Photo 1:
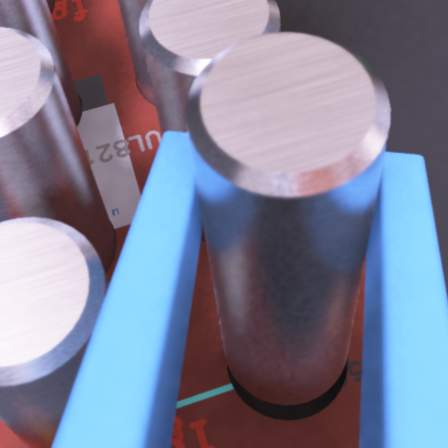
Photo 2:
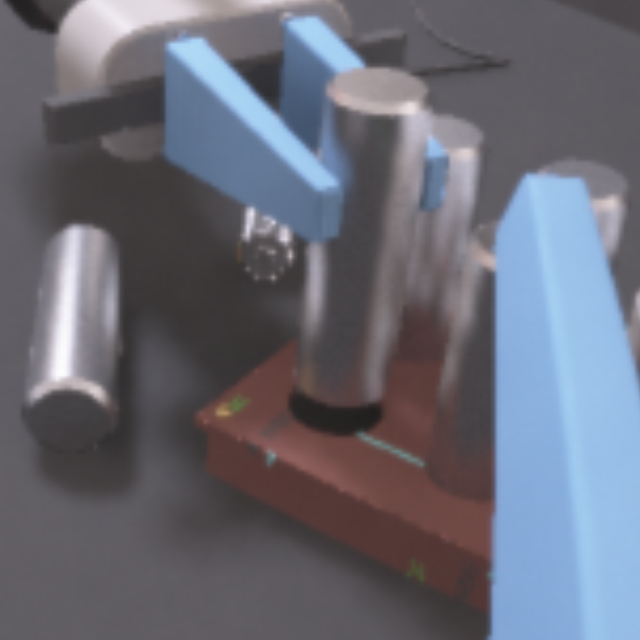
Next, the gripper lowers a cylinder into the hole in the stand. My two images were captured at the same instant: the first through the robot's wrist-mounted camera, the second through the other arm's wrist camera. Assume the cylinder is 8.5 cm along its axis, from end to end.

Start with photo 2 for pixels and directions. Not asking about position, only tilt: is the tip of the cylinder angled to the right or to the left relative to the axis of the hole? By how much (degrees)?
0°
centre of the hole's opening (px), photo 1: (286, 357)
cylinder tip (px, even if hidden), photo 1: (285, 344)
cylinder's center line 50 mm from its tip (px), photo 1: (286, 232)
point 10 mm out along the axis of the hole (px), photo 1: (287, 340)
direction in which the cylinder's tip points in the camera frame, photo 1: [0.05, 0.60, 0.80]
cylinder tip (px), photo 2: (340, 382)
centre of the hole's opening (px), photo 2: (336, 405)
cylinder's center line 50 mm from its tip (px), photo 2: (364, 218)
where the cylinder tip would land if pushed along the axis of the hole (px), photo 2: (337, 405)
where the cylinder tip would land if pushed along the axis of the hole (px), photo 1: (285, 357)

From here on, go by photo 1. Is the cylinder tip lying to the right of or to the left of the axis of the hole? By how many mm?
left, 0.3 mm

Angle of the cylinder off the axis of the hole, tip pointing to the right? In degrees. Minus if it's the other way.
0
